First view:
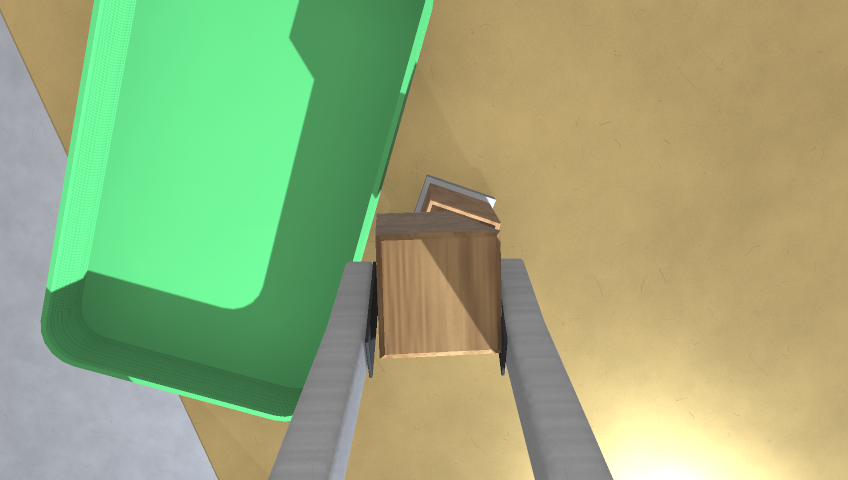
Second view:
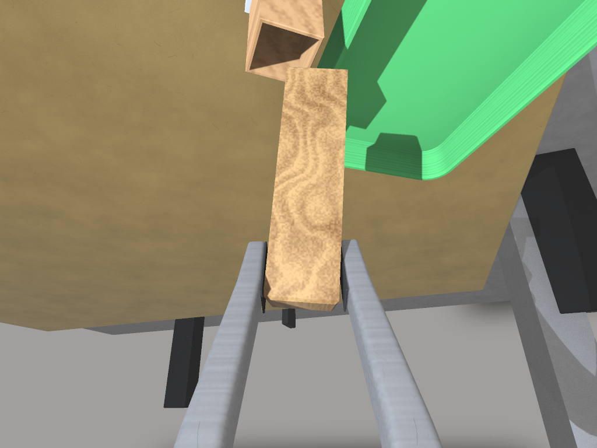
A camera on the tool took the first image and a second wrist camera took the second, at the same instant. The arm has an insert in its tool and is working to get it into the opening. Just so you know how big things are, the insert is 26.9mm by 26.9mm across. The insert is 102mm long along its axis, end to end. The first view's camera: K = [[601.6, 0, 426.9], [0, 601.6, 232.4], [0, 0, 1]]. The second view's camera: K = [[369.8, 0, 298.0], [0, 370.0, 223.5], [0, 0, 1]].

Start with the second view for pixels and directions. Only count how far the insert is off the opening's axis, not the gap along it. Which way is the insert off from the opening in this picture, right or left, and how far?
Right, 15.9 mm
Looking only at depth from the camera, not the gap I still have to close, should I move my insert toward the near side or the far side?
Toward the near side.
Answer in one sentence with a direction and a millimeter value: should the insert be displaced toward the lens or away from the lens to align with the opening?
It should be displaced 3.9 mm toward the lens.
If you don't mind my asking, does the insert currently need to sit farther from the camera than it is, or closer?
closer
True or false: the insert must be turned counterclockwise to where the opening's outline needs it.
False
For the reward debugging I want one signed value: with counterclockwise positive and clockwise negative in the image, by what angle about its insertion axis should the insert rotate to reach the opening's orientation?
-20°
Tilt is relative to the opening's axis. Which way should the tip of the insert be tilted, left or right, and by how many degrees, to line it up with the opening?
Left, 5 degrees
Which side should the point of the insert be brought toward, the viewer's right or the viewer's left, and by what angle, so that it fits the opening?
The viewer's left, 5°
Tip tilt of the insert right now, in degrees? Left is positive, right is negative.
-5°
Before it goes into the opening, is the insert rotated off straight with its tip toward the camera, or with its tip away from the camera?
It's rotated with its tip toward the camera.
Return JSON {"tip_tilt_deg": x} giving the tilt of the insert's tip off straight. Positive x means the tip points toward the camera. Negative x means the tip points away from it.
{"tip_tilt_deg": 8}
